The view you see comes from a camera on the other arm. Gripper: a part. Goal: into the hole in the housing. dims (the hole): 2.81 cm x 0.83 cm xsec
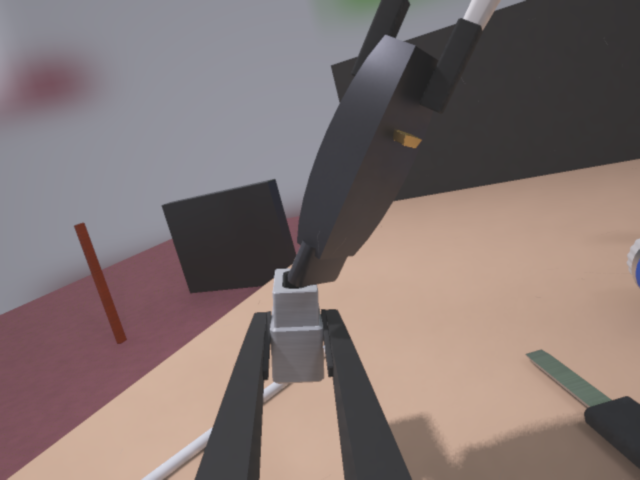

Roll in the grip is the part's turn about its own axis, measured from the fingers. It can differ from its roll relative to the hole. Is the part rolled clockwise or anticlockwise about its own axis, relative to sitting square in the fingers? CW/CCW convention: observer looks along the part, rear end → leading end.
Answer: Clockwise

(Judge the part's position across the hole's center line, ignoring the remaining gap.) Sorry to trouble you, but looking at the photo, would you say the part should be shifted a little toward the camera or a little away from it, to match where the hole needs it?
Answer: away

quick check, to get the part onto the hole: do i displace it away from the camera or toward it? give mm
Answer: away from the camera, 19.6 mm

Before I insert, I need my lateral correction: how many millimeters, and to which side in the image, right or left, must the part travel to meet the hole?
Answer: 6.8 mm, left

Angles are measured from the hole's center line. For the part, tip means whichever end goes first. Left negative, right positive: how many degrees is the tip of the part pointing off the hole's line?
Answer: -23°

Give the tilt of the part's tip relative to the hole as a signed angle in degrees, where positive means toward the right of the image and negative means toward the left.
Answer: -23°

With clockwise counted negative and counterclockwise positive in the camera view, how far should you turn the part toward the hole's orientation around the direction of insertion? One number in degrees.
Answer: +42°

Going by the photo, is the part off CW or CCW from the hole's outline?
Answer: It's off 42° CW.

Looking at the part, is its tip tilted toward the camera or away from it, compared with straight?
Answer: away

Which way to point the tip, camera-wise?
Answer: Toward the camera.

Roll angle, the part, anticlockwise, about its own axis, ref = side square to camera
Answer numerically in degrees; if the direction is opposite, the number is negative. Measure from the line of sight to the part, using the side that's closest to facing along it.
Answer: -32

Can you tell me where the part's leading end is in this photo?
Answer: [312, 279]

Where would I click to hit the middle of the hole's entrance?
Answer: [295, 278]

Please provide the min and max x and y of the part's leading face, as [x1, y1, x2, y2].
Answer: [284, 272, 338, 287]

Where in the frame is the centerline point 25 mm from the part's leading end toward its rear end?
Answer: [339, 219]

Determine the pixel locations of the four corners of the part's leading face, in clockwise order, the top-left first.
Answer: [284, 278], [326, 272], [338, 280], [296, 287]

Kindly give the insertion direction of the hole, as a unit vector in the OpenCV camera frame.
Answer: [0.03, 0.99, 0.17]

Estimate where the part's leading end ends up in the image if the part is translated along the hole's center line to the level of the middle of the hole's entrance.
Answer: [312, 291]
